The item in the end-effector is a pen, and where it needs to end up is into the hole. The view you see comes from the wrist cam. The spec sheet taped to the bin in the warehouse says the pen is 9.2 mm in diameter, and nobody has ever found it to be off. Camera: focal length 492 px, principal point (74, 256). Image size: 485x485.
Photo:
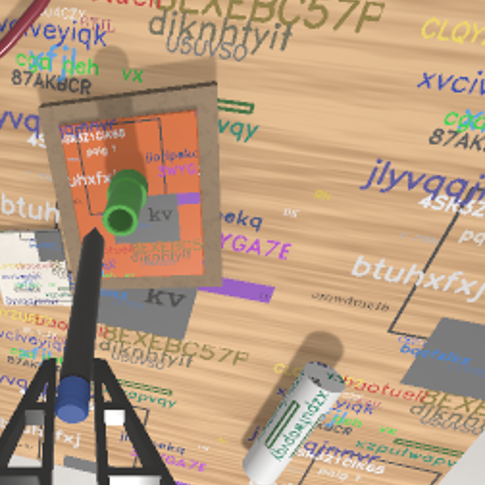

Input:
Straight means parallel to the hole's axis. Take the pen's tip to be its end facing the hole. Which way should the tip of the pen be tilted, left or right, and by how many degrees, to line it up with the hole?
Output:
Right, 6 degrees
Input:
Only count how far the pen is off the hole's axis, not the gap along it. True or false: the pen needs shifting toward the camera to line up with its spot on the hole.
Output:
False
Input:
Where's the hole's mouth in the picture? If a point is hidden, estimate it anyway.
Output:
(119, 220)
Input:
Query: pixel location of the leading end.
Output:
(95, 227)
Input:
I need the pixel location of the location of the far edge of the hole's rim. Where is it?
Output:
(116, 231)
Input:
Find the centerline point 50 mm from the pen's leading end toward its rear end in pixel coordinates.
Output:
(86, 298)
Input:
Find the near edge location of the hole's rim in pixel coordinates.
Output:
(123, 210)
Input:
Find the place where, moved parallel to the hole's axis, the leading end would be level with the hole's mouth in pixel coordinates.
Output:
(104, 201)
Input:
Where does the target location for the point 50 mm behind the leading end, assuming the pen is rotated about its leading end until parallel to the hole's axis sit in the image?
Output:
(72, 296)
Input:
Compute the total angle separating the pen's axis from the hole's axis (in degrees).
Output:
6°
